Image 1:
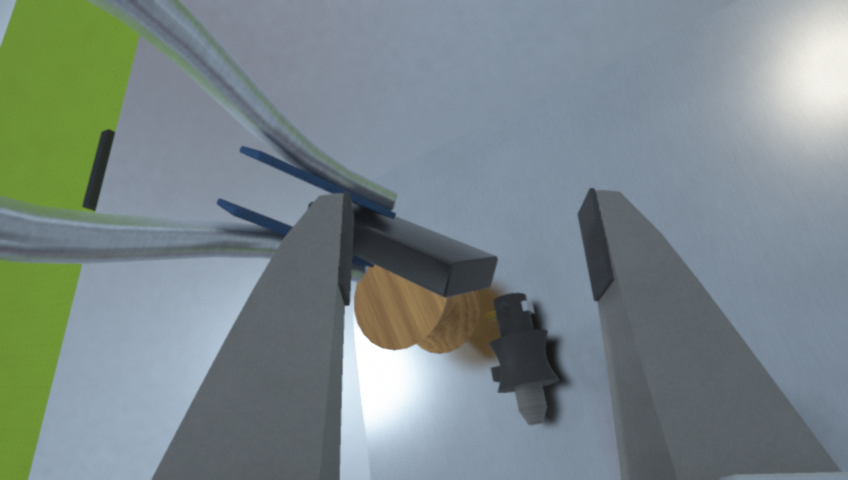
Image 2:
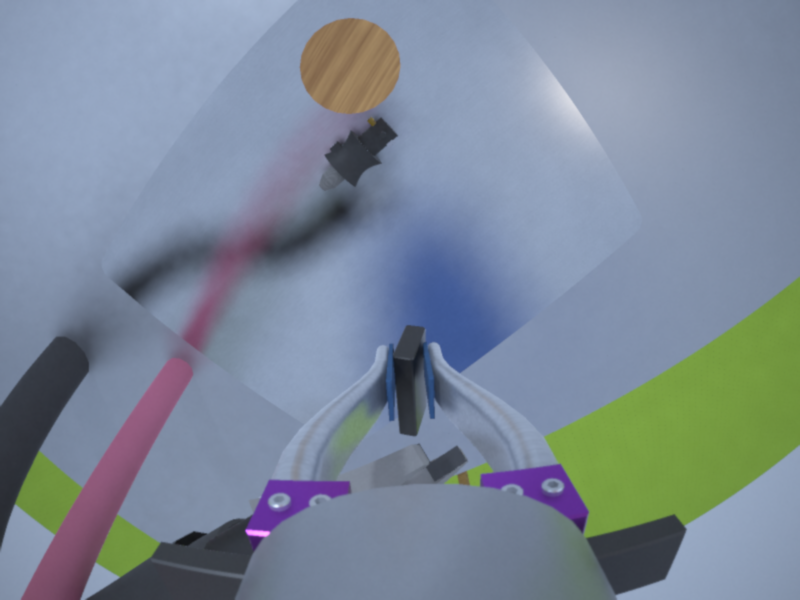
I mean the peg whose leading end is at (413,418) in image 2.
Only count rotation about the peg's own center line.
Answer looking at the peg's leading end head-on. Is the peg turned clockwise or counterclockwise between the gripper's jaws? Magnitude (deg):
17° counterclockwise

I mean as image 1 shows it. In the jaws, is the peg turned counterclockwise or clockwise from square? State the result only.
Counterclockwise

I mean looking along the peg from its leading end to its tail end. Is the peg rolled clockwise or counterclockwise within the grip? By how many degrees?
17° counterclockwise

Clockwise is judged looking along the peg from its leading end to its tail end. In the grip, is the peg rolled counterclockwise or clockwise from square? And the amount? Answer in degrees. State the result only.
17° counterclockwise
